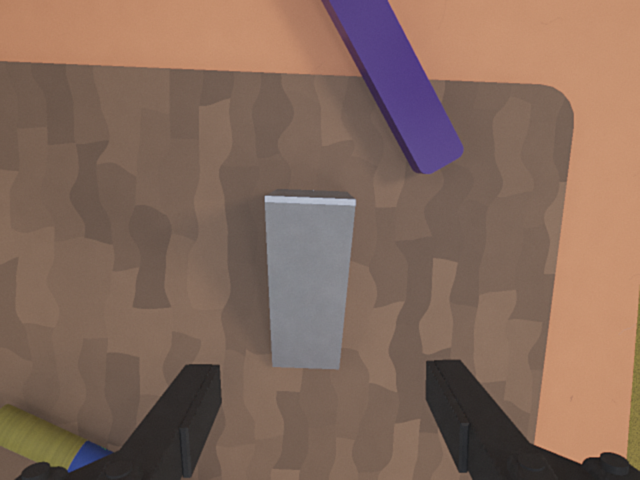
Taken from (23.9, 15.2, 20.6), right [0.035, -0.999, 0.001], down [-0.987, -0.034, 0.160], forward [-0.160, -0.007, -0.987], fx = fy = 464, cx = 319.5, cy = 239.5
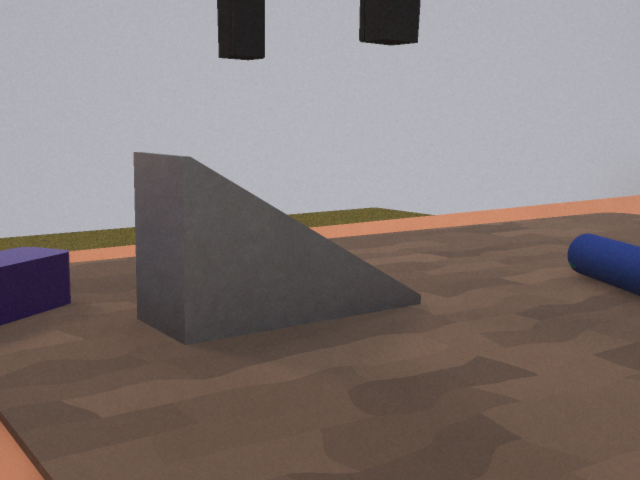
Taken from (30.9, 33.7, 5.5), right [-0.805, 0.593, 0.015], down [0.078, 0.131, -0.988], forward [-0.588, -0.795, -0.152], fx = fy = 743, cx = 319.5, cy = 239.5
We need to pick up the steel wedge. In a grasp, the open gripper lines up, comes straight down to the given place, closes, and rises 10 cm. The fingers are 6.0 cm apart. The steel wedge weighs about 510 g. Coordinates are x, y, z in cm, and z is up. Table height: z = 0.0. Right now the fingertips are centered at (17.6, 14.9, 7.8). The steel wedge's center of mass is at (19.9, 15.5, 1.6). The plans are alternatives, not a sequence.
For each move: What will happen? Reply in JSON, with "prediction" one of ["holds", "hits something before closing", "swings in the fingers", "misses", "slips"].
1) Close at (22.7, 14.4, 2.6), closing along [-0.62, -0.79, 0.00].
{"prediction": "slips"}
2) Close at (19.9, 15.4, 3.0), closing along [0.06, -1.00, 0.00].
{"prediction": "holds"}
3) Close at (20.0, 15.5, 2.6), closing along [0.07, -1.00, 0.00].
{"prediction": "holds"}
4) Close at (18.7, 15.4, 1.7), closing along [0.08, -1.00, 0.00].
{"prediction": "holds"}
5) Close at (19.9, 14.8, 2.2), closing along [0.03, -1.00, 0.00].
{"prediction": "holds"}
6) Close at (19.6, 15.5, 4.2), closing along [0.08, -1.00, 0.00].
{"prediction": "misses"}
